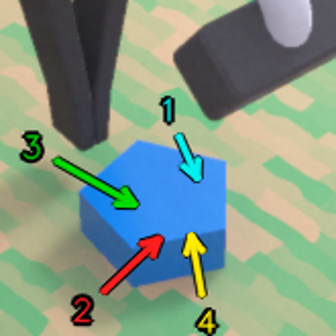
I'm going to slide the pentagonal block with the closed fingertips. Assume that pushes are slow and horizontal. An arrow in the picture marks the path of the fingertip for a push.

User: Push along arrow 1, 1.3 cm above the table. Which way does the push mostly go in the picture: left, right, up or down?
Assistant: down

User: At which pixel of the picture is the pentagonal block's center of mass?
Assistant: (160, 212)

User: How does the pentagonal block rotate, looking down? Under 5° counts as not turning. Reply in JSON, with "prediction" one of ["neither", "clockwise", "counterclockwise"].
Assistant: {"prediction": "clockwise"}
